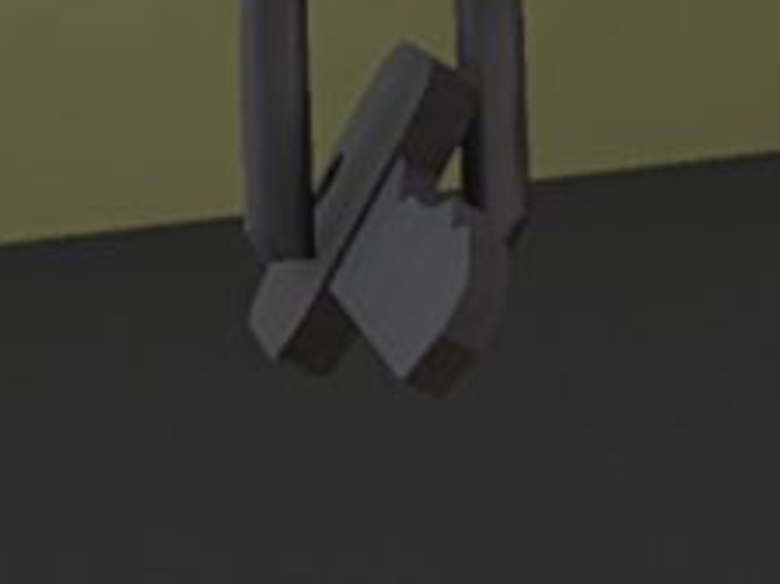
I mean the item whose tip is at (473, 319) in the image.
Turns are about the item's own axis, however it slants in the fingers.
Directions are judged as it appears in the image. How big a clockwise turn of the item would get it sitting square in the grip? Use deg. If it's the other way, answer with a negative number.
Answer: -30
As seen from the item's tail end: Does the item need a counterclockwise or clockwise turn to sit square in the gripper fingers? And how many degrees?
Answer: 30° clockwise
